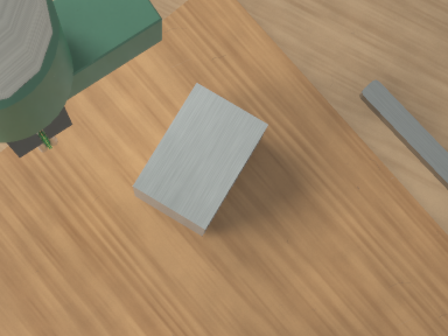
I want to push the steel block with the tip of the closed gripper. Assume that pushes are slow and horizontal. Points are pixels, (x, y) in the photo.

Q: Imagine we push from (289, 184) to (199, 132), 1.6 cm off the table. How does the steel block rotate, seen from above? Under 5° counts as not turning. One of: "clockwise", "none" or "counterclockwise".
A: counterclockwise

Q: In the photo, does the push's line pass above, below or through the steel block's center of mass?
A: Above it

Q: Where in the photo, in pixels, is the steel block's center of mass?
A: (199, 161)
